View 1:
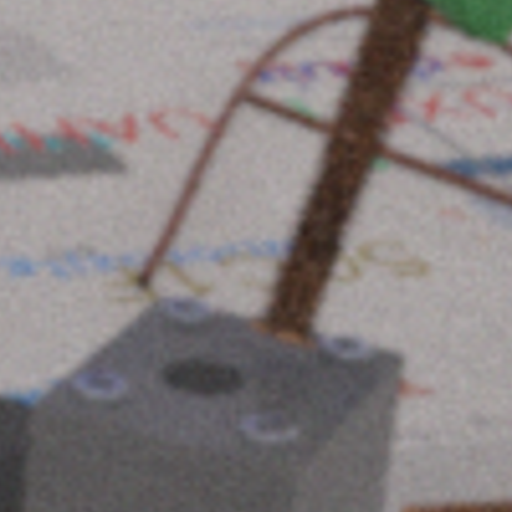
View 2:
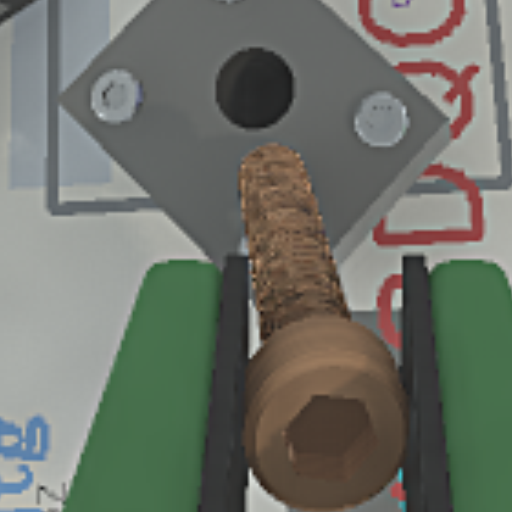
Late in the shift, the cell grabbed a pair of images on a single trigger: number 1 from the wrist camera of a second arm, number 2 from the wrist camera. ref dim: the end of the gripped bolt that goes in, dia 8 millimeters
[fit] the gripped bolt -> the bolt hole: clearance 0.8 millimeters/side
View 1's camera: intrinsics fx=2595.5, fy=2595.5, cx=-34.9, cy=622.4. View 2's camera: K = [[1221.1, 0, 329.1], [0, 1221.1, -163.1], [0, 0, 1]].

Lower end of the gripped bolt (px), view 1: x=280, y=338
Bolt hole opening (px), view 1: x=202, y=377
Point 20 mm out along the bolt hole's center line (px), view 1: x=221, y=205
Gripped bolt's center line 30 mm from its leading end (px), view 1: x=378, y=78
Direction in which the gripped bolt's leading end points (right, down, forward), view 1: [-0.33, 0.93, 0.17]
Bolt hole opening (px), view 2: x=254, y=88
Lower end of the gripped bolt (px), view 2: x=272, y=176
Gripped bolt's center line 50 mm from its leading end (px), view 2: x=327, y=425
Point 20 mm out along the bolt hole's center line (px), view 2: x=223, y=72
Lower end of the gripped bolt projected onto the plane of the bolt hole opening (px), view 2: x=275, y=176
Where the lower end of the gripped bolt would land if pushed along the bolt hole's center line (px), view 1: x=278, y=361

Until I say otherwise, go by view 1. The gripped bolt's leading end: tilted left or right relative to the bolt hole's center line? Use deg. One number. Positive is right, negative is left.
-14

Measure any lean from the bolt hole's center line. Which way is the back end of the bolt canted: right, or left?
It's canted right.

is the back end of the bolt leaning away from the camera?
yes

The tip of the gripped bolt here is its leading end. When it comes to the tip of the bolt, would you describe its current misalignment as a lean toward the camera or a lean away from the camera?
Toward

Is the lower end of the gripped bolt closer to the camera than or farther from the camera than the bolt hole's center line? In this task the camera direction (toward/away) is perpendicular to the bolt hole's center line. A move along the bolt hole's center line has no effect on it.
Farther

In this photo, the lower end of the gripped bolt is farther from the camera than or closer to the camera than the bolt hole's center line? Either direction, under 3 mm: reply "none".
Farther

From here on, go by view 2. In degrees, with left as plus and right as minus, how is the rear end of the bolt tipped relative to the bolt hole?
-13°

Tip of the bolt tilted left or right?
Left
